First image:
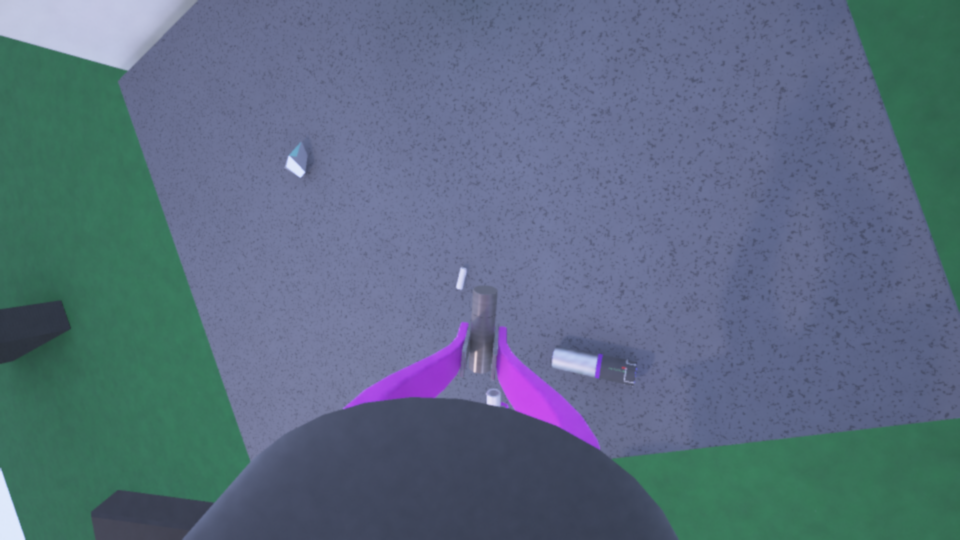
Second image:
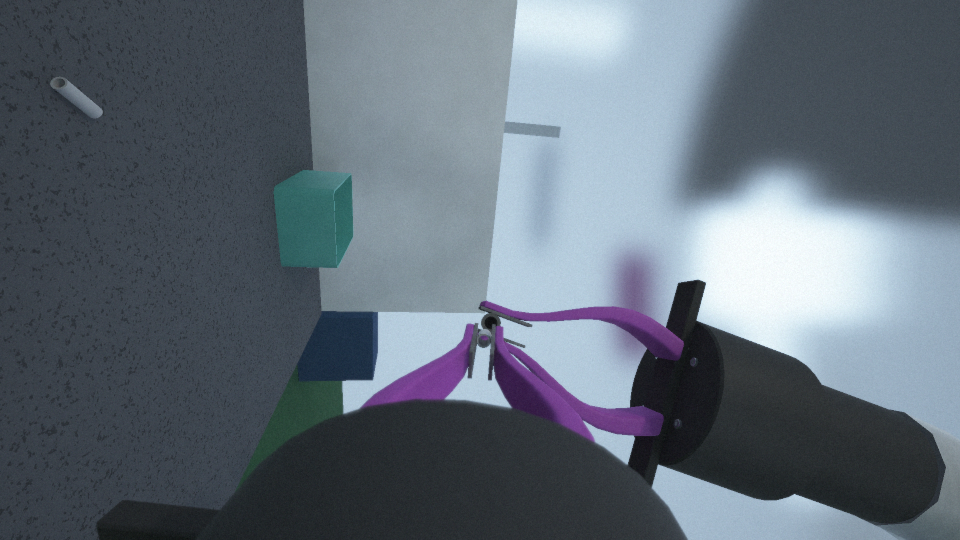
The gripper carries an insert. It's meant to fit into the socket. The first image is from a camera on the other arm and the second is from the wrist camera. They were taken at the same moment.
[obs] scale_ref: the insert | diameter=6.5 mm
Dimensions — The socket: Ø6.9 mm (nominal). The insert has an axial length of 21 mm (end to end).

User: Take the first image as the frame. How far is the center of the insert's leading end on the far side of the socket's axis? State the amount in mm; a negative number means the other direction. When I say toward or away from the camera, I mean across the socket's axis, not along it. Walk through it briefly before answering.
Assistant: Leading end at (493, 393), socket at (480, 366)
Gap along the axis ≈ 14.5 mm
Pushed straight in, it lands at (495, 366)
Its miss has a component of 1.4 px away from the camera
Scale that way ≈ 1.23 px/mm
Offset = 1.4 / 1.23 = 1.1 mm
=> 1.1
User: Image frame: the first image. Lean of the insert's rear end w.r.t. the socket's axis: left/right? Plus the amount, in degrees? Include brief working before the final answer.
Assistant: Leading end at (493, 393)
10 mm back along its center line: (493, 410)
If it were straight, that would be at (492, 410)
The difference has a component of 1.8 px right
At about 2.09 px/mm, that's 1.8 / 2.09 = 0.9 mm
Its rear end leans asin(0.9 / 10) = 5° that way, so its leading end points left
=> right, 5 degrees
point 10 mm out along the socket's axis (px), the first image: (478, 385)
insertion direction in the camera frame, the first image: [0.06, -0.94, -0.34]
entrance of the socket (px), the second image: (490, 322)
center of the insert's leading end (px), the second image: (484, 335)
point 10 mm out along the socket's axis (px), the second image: (491, 322)
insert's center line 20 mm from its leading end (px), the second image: (483, 340)
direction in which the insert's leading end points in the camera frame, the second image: [0.04, 0.06, 1.00]
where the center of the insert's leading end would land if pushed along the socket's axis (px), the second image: (484, 334)
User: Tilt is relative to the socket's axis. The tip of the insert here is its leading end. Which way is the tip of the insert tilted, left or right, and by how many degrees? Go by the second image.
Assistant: Right, 2 degrees
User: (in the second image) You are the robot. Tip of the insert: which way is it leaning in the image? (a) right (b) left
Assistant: a
